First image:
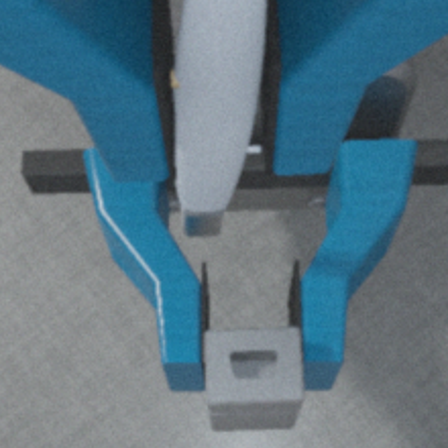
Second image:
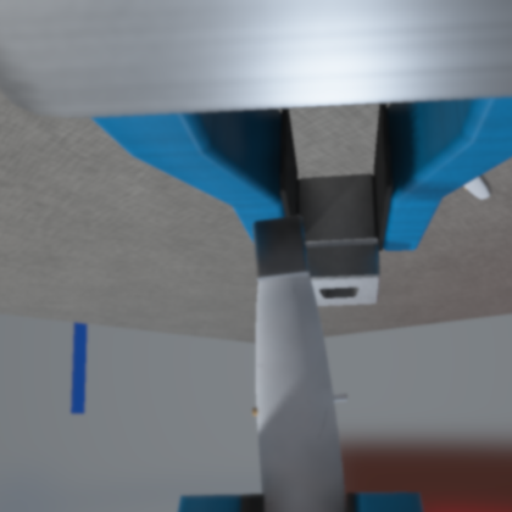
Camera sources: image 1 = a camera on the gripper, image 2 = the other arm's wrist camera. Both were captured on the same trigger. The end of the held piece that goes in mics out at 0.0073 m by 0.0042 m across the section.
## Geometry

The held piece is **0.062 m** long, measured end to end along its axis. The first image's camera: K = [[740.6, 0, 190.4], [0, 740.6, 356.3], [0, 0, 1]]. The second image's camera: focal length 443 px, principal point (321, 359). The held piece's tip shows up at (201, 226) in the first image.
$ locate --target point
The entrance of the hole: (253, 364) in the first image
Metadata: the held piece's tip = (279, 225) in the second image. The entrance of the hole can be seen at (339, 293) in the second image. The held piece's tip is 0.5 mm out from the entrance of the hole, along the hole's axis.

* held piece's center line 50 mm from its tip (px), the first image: (221, 41)
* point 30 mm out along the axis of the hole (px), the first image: (259, 297)
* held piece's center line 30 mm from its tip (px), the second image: (297, 428)
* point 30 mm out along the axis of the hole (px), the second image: (343, 443)
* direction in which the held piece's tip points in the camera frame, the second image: [-0.10, -0.97, 0.23]
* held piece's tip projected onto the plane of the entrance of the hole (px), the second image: (279, 222)
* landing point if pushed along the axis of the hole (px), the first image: (202, 227)

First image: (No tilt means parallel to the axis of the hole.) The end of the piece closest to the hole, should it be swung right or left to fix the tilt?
It should be swung right.

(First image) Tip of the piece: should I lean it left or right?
Right.

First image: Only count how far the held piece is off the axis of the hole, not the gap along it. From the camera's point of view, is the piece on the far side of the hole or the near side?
The far side

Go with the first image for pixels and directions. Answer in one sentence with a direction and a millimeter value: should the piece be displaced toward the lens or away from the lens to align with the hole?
It should be displaced 25.4 mm toward the lens.

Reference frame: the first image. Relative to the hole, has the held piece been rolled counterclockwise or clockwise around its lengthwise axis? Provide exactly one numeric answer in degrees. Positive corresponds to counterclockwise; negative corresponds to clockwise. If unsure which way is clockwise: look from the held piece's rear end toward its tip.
0.0

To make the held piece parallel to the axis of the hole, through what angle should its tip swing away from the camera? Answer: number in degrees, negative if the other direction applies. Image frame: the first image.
-3.7

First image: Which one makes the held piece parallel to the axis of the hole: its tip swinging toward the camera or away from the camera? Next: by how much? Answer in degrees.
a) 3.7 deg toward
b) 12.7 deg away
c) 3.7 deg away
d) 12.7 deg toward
a

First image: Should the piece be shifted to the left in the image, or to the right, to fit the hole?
It should be shifted to the right.

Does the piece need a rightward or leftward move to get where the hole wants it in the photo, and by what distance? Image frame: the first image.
Rightward, 8.1 mm
